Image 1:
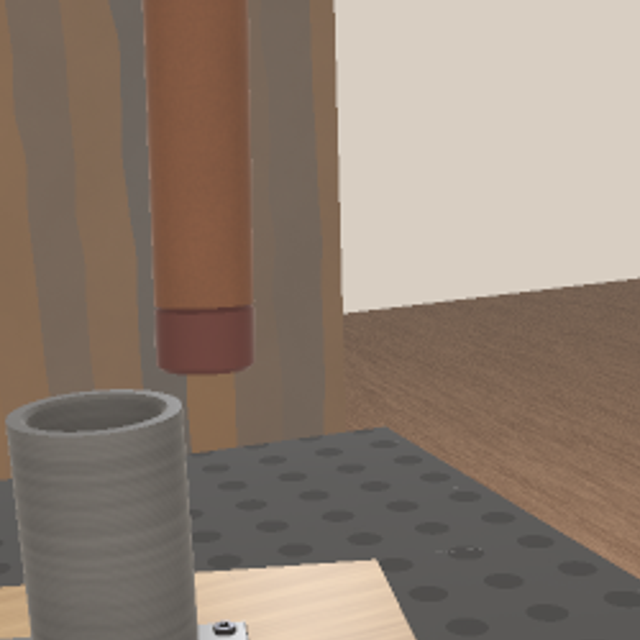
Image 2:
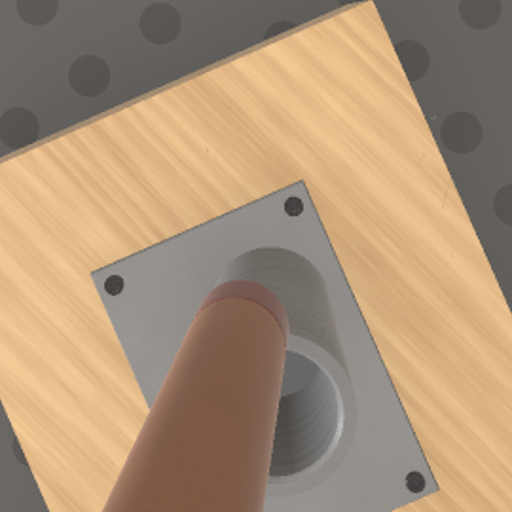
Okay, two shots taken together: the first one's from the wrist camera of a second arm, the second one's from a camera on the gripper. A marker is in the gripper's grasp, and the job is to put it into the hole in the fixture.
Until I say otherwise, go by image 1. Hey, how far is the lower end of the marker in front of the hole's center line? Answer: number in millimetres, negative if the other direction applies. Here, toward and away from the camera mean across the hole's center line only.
3
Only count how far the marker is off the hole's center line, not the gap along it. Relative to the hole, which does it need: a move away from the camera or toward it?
away
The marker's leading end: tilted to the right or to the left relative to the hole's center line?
Left
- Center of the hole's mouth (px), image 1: (93, 411)
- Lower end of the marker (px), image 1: (205, 368)
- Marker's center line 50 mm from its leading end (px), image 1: (198, 91)
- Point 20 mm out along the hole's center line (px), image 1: (84, 308)
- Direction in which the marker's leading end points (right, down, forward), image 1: [0.04, 0.97, 0.23]
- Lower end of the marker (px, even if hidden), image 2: (242, 325)
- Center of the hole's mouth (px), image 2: (275, 414)
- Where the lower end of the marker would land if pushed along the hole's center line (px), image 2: (243, 312)
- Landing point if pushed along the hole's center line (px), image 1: (208, 406)
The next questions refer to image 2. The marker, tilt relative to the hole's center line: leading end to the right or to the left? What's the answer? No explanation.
Right
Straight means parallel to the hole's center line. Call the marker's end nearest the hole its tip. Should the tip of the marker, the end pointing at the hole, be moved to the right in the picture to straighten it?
No
